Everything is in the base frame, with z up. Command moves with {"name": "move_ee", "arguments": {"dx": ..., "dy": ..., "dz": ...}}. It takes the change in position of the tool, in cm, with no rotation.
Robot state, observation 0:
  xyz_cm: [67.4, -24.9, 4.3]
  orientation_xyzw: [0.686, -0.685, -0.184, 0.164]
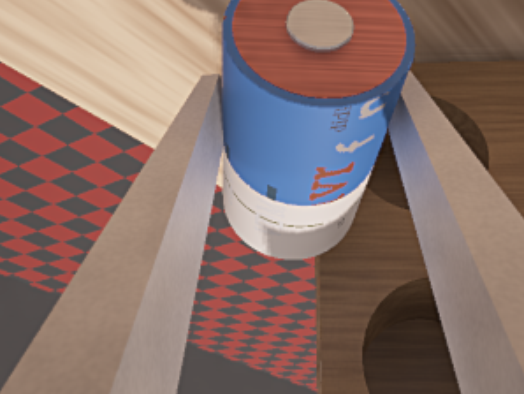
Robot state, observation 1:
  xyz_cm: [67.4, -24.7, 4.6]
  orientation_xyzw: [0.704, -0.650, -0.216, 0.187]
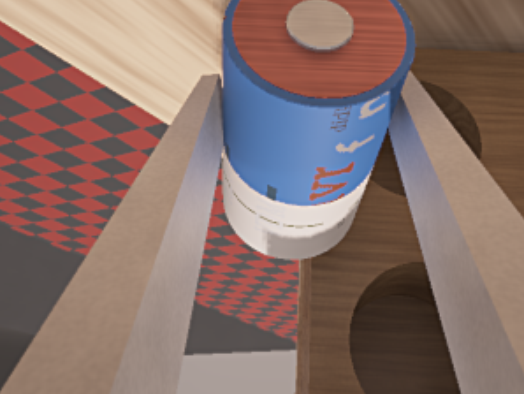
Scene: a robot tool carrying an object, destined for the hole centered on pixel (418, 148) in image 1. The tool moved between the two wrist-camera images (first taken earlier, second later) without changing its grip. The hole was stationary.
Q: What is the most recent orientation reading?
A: [0.704, -0.650, -0.216, 0.187]
